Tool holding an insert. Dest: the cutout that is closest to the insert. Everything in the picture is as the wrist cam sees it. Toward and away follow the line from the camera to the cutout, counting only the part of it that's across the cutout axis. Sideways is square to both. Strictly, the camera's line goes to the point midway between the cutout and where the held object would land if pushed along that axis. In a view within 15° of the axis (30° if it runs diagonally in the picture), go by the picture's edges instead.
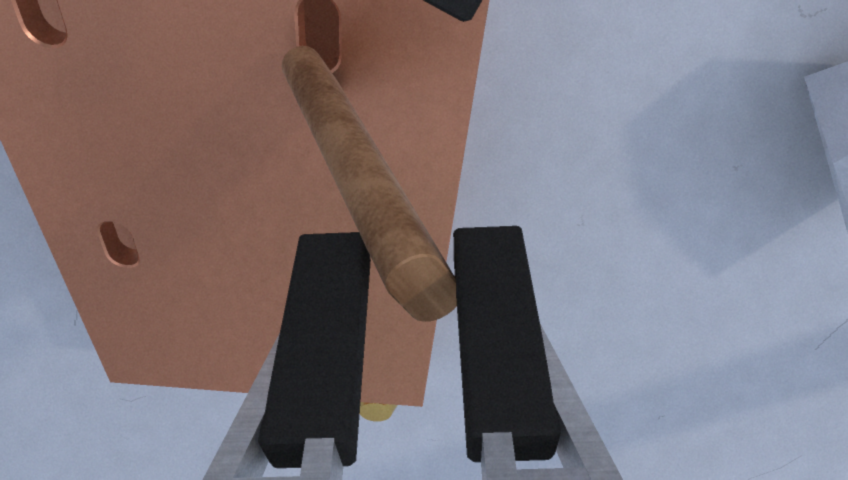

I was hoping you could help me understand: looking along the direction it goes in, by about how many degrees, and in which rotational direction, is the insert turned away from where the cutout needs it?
32° counterclockwise
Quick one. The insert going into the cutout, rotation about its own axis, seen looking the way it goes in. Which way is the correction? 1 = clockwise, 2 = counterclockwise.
1
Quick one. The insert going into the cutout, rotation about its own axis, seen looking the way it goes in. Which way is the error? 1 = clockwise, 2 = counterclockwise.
2
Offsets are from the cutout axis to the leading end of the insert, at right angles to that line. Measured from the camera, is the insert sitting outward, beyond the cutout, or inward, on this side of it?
Outward
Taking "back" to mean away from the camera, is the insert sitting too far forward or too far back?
too far back
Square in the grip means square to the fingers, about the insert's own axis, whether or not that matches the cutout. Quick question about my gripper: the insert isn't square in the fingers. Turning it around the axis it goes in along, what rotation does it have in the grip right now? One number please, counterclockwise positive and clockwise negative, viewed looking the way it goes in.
23°
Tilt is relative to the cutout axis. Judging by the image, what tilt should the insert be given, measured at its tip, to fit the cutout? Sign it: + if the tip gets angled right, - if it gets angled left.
23°
